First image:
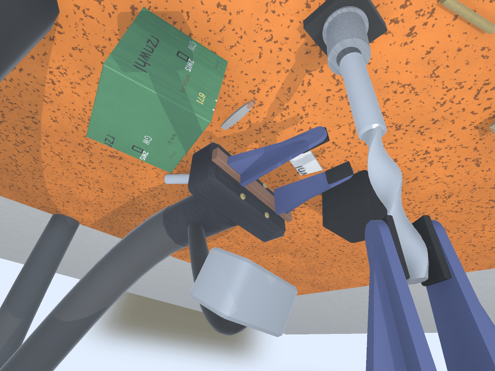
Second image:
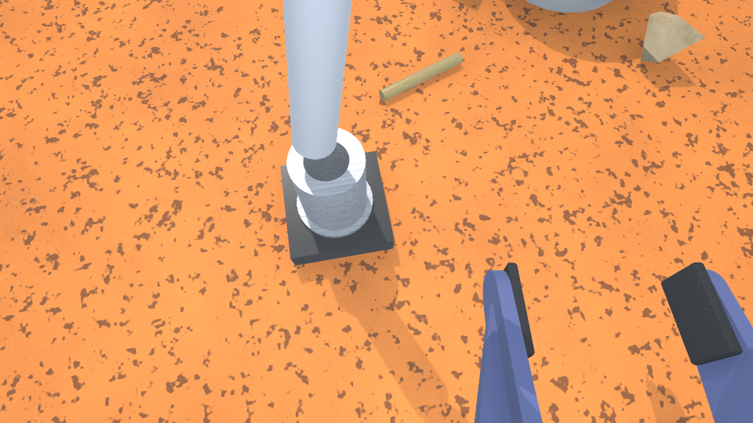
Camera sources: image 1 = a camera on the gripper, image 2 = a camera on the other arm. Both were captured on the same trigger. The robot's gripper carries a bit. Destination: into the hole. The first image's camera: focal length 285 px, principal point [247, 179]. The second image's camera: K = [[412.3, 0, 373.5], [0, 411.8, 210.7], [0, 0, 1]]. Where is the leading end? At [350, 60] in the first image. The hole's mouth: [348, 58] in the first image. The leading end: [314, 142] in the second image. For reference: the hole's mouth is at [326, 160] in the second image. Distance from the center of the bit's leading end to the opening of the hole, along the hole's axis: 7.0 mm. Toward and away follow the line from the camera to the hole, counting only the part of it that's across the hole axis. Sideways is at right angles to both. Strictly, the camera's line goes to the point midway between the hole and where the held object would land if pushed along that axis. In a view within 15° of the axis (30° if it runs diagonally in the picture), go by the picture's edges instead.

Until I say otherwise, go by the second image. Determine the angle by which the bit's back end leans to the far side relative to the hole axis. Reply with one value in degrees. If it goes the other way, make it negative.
1
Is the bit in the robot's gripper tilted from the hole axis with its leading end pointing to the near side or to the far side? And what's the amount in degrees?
near side, 1 deg
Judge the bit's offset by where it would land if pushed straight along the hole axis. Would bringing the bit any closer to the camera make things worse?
No
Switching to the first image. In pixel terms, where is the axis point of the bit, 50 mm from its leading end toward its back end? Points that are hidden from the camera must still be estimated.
[373, 137]
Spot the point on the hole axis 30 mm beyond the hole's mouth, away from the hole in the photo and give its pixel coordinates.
[353, 94]
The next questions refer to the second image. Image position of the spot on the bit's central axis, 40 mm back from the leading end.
[317, 13]
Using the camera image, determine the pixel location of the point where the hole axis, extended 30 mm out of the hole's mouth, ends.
[311, 91]
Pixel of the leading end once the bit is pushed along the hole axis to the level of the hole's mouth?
[317, 155]
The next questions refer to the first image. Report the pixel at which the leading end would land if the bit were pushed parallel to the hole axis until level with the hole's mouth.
[349, 53]
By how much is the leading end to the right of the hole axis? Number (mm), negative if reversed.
1
